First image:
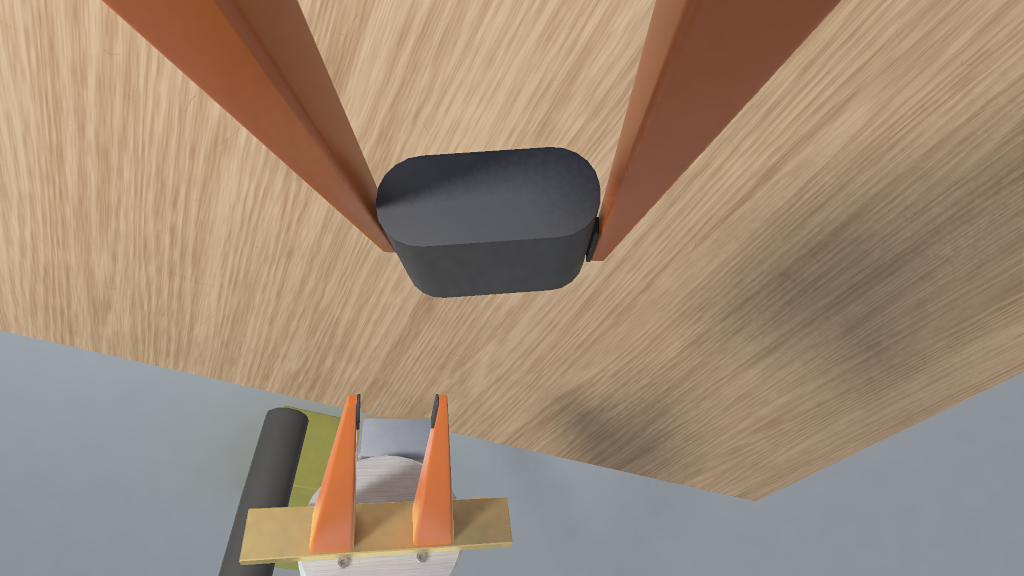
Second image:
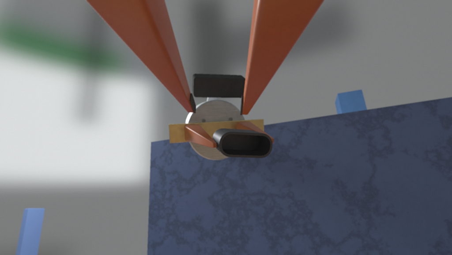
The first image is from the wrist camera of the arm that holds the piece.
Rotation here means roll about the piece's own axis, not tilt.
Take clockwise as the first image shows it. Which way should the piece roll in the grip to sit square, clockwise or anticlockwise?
clockwise
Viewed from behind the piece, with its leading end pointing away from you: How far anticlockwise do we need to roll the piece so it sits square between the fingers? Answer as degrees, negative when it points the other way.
-7
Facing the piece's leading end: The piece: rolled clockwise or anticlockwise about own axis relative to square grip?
clockwise
